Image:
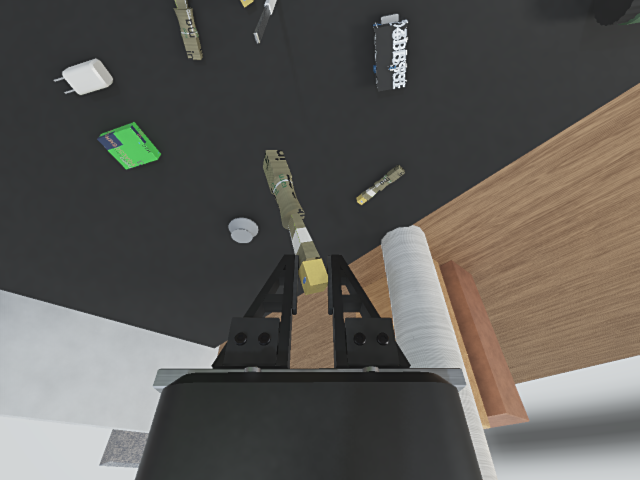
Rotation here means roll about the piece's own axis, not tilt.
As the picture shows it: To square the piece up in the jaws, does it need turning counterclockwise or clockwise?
counterclockwise
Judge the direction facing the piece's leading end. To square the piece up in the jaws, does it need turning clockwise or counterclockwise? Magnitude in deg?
clockwise, 15°
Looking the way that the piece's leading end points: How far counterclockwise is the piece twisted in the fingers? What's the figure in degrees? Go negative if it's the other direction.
-15
